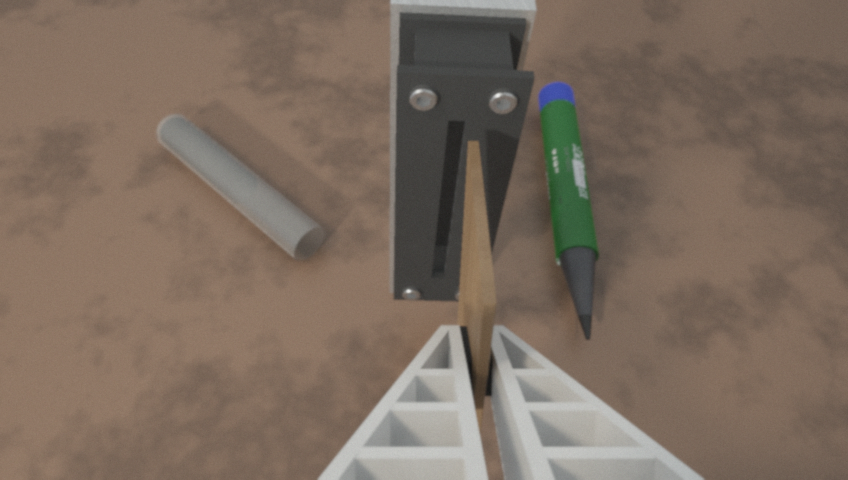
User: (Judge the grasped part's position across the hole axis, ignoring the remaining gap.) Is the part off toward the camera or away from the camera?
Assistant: toward the camera
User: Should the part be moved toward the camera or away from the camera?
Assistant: away from the camera
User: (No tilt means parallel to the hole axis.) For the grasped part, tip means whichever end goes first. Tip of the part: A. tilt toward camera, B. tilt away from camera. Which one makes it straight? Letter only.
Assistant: A
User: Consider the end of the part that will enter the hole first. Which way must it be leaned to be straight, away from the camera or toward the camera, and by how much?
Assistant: Toward the camera, 11°
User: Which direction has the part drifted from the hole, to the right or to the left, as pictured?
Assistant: It has drifted to the right.
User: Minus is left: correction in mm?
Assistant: -5 mm
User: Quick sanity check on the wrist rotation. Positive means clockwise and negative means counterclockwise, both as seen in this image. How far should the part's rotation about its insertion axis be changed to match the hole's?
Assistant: 3°
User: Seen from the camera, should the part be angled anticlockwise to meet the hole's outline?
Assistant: No
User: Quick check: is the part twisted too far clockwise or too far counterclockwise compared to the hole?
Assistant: counterclockwise
